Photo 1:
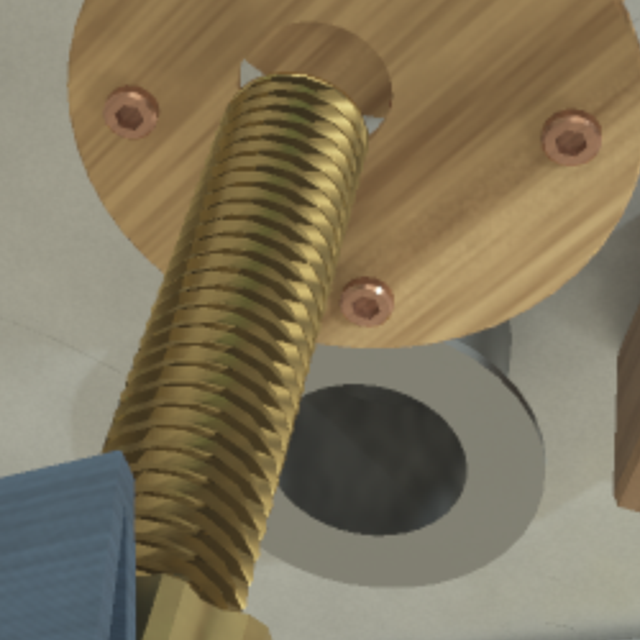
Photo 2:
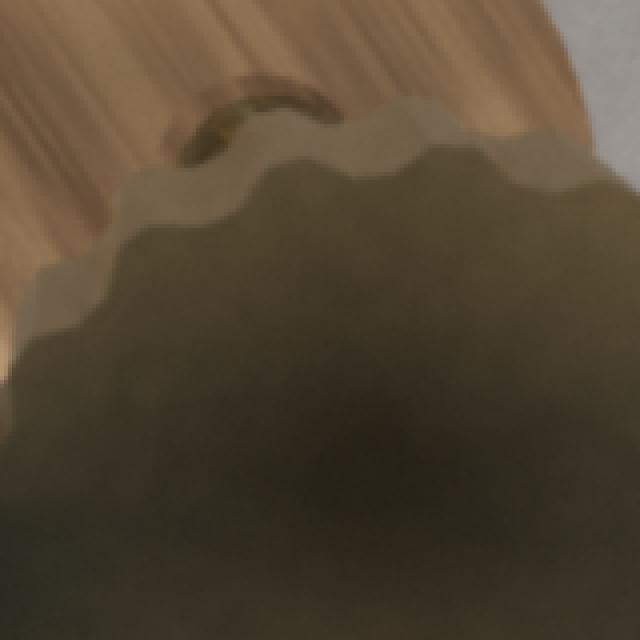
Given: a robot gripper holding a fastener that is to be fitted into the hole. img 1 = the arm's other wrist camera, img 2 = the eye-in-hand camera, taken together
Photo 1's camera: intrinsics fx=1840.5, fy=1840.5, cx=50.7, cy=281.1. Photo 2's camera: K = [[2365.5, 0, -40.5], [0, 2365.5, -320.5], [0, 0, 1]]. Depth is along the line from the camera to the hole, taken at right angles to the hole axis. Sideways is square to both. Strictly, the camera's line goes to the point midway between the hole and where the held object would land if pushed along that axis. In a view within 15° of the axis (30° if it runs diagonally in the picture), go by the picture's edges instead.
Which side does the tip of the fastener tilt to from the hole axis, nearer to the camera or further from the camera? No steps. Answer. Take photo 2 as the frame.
Further
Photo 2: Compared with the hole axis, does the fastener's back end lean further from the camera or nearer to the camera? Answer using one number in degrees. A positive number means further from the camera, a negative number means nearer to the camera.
-5
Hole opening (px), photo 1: [314, 91]
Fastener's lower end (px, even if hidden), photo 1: [296, 129]
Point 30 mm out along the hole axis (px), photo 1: [268, 244]
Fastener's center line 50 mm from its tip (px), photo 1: [191, 462]
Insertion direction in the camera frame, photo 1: [0.26, -0.58, 0.77]
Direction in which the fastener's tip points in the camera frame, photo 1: [0.28, -0.64, 0.71]
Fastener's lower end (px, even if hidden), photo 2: [272, 193]
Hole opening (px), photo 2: [259, 179]
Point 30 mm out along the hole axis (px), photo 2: [320, 284]
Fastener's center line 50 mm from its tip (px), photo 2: [332, 363]
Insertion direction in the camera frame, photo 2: [-0.01, -0.03, 1.00]
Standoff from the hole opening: 7.8 mm
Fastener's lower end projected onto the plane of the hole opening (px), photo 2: [258, 169]
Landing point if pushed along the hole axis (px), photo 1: [307, 92]
